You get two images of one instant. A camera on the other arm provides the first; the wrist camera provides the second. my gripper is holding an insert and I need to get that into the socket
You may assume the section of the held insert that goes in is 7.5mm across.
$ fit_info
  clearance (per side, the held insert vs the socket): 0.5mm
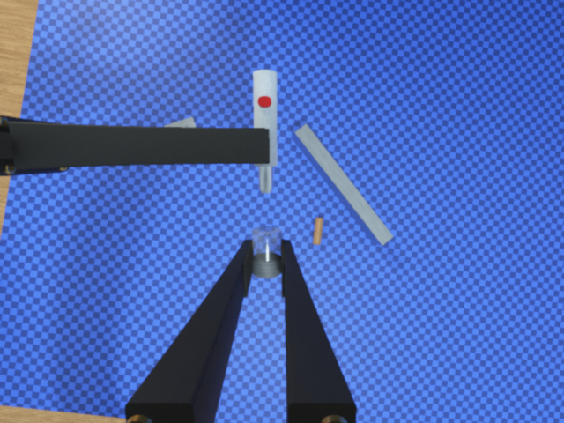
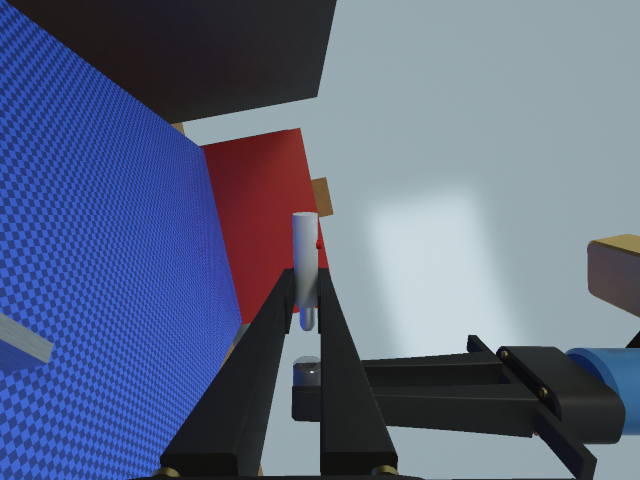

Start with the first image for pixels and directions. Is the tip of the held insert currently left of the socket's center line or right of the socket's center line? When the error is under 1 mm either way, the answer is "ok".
ok
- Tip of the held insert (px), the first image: [266, 192]
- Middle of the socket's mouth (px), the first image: [266, 229]
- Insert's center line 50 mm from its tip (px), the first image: [265, 89]
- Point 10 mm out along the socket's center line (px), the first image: [266, 210]
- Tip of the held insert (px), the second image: [307, 328]
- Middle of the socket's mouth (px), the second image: [308, 363]
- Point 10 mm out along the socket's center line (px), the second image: [307, 345]
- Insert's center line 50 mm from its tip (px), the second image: [305, 229]
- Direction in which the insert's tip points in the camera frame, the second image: [0.01, 0.98, 0.22]
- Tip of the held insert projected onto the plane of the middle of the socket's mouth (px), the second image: [308, 363]
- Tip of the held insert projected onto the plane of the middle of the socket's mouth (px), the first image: [266, 229]
